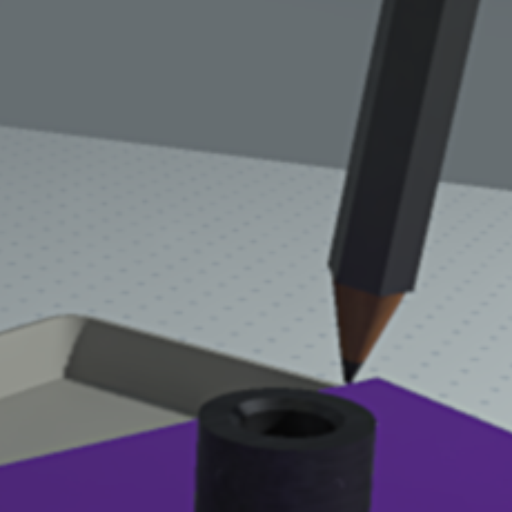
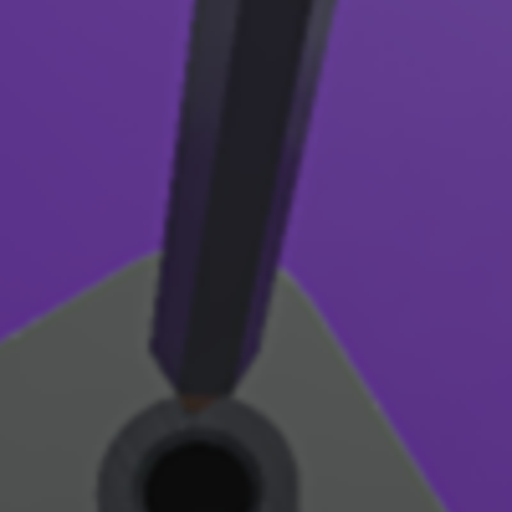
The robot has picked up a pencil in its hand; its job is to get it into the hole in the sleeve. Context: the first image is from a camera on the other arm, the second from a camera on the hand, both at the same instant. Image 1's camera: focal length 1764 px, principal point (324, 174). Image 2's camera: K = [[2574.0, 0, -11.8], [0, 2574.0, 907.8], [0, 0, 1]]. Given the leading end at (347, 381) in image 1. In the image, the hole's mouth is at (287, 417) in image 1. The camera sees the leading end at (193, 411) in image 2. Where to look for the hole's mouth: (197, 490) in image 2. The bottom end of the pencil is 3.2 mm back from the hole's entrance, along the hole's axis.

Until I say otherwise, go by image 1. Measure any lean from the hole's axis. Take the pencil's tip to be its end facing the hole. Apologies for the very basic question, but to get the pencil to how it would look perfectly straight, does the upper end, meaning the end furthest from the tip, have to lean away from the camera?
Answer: Yes

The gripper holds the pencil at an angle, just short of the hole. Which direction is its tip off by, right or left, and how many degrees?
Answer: Left, 8 degrees

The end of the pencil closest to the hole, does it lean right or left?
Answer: It leans left.

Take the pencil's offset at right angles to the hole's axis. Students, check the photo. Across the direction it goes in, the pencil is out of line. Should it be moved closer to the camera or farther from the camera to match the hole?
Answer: Closer

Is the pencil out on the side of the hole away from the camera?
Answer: Yes

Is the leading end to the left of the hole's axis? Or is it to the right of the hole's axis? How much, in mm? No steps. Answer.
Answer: Right, 5.2 mm
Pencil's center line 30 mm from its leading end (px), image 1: (417, 63)
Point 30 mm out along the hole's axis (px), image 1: (305, 86)
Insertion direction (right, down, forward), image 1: [-0.06, 0.98, 0.21]
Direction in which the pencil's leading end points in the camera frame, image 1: [-0.19, 0.93, 0.30]
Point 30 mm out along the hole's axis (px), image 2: (177, 357)
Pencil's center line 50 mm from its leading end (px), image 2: (258, 38)
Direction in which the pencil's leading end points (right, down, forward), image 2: [0.00, 0.25, 0.97]
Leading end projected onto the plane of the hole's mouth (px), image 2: (195, 425)
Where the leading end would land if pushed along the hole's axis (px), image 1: (345, 416)
